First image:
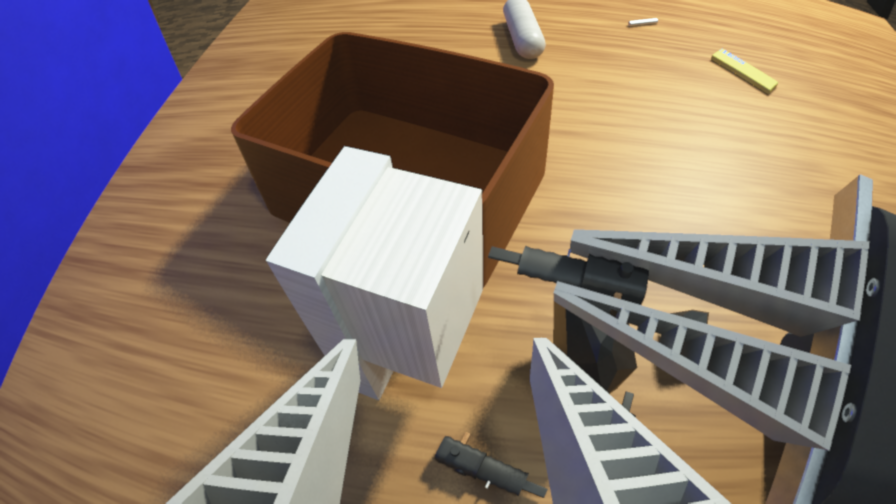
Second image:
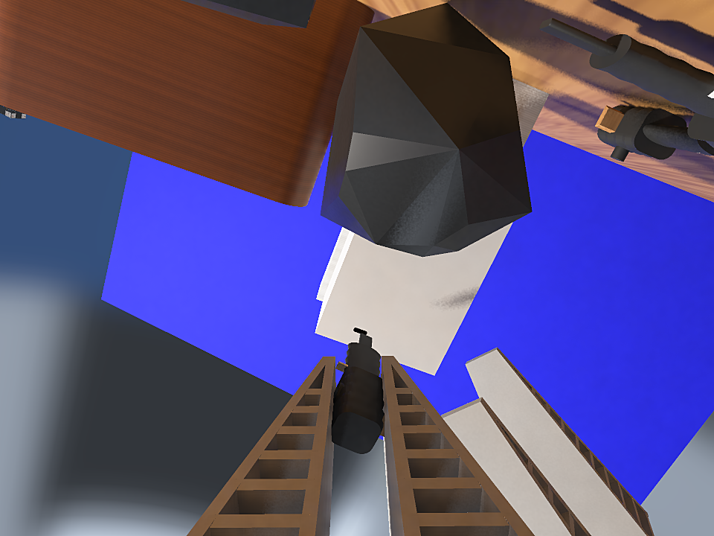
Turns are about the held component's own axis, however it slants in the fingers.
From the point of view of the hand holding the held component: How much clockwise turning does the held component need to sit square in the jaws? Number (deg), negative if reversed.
-25
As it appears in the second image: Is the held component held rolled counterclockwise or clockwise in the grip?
clockwise
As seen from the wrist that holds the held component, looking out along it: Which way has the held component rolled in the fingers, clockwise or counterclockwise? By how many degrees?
25 deg clockwise
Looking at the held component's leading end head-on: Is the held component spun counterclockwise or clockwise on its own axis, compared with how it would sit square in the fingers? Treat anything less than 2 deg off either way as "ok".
counterclockwise
